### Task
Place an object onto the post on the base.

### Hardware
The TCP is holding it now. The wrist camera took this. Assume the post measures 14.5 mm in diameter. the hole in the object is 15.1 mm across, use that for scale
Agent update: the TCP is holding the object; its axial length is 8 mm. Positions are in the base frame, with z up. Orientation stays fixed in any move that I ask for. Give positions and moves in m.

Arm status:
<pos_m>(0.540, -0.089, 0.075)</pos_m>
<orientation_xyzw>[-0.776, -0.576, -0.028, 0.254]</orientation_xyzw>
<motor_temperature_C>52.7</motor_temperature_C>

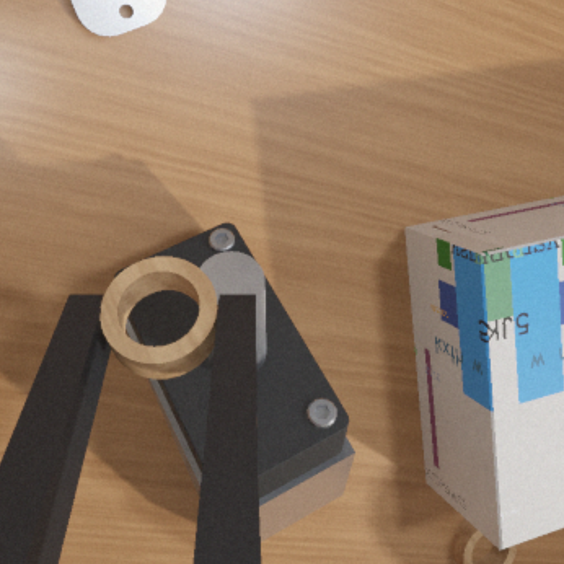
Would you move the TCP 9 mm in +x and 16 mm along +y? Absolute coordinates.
(0.549, -0.073, 0.075)
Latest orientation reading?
[-0.776, -0.576, -0.028, 0.254]
